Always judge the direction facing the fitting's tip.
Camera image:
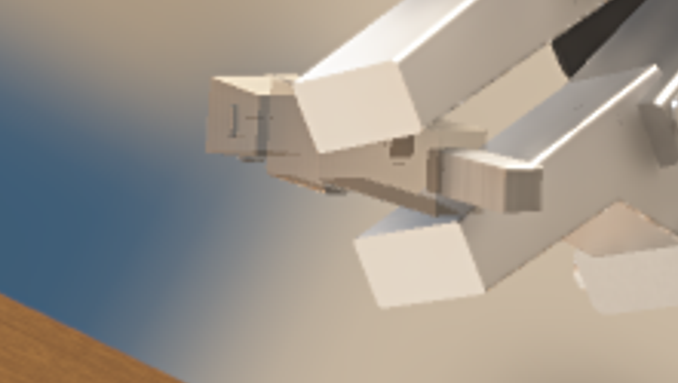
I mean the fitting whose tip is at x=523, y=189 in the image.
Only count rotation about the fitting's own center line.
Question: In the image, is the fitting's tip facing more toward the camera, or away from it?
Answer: Toward
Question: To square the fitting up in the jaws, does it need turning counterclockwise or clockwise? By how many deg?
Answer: Counterclockwise, 23.9°
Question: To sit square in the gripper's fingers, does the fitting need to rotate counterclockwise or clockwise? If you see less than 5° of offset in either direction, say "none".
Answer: Counterclockwise
